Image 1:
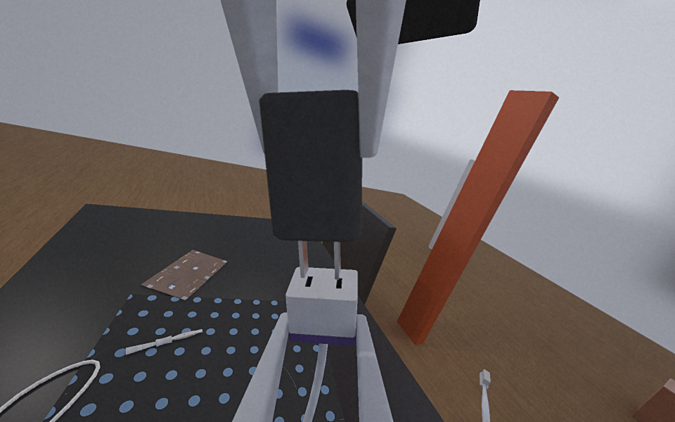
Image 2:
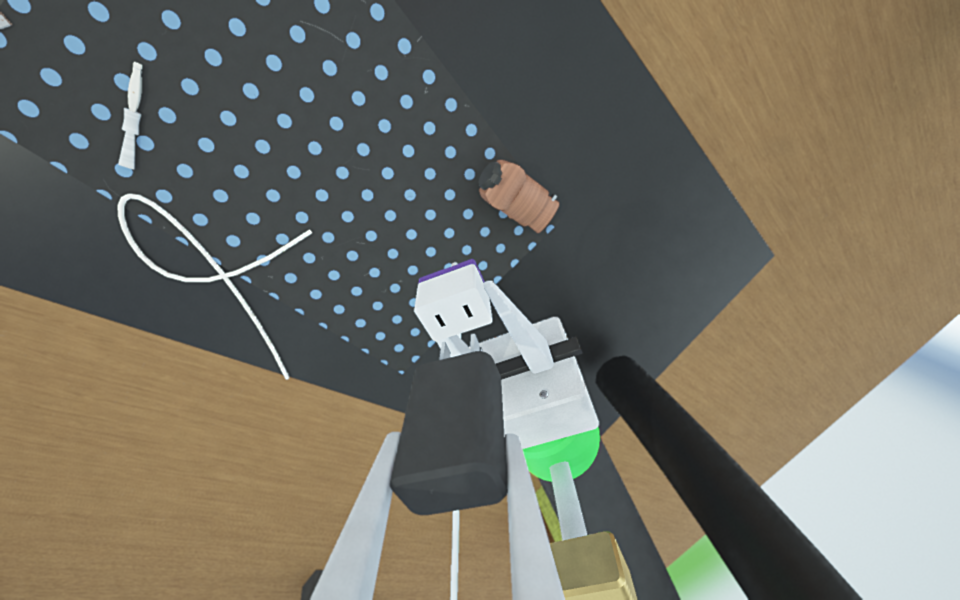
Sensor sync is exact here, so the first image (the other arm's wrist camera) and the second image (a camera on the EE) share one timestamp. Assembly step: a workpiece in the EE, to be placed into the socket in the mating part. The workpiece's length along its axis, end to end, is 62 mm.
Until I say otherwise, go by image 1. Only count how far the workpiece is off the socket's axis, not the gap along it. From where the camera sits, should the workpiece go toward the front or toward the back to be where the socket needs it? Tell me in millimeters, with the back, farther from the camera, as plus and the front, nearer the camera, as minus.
+7 mm
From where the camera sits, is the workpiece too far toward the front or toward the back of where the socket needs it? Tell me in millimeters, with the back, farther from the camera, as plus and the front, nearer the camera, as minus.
-7 mm
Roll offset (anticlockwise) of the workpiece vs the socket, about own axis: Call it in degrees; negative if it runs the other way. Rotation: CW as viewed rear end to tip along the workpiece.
-2
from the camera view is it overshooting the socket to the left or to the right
to the left
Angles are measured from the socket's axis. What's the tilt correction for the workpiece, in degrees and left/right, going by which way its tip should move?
2° left
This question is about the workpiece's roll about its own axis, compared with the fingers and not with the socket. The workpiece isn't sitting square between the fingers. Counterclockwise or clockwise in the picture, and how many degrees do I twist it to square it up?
Clockwise, 19°
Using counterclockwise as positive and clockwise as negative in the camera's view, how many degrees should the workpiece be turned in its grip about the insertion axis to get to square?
-19°
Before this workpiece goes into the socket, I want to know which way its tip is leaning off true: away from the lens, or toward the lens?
Toward the lens
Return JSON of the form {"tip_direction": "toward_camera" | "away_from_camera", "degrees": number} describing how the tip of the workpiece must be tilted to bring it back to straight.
{"tip_direction": "away_from_camera", "degrees": 4}
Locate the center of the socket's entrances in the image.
(324, 282)
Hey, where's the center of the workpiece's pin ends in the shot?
(321, 274)
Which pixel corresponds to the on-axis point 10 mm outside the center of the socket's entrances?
(324, 261)
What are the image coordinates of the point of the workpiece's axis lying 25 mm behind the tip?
(318, 211)
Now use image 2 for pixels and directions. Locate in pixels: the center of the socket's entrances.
(453, 315)
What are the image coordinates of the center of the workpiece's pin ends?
(460, 342)
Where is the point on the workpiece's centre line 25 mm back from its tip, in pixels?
(457, 389)
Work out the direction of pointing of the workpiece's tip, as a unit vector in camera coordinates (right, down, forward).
[0.01, -0.56, 0.83]
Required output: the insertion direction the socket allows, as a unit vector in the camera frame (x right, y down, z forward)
[-0.05, -0.59, 0.80]
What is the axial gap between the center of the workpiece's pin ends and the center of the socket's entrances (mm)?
9 mm
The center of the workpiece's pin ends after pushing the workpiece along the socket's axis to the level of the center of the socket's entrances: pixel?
(460, 328)
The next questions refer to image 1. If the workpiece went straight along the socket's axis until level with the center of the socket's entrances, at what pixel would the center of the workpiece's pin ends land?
(321, 294)
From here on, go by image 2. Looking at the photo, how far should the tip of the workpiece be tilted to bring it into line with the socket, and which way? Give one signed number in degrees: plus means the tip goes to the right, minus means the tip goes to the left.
-4°
